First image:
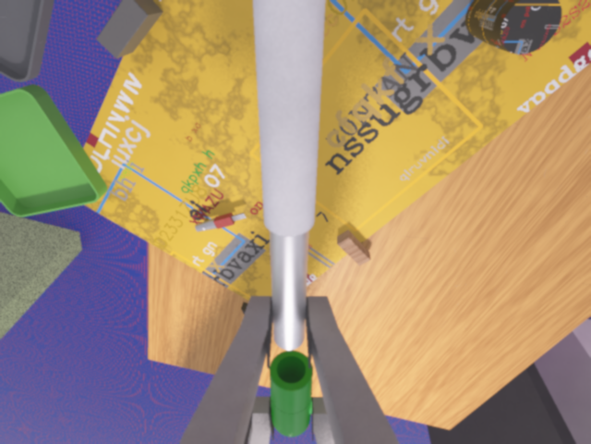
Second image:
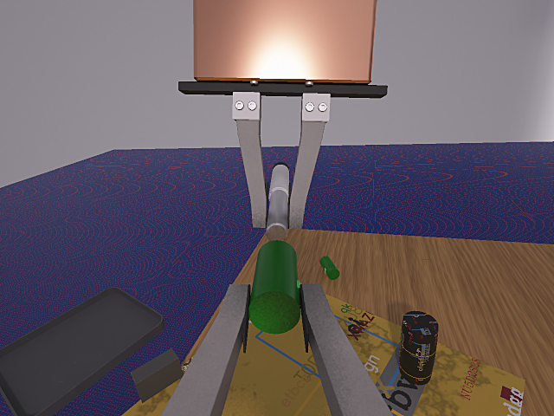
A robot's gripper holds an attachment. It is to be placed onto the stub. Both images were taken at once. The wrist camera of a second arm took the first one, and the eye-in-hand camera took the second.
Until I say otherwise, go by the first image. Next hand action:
Move the attachment 1.1 mm left and 1.0 mm towards the camera. Then guide it straight on.
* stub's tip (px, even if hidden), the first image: (289, 337)
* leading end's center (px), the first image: (291, 369)
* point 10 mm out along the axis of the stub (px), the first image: (289, 350)
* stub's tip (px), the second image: (276, 233)
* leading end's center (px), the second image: (277, 257)
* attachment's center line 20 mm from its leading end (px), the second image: (276, 278)
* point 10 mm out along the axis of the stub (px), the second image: (276, 241)
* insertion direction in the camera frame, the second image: [0.05, -0.36, 0.93]
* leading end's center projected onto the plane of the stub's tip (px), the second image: (278, 235)
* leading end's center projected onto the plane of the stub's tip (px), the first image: (291, 335)
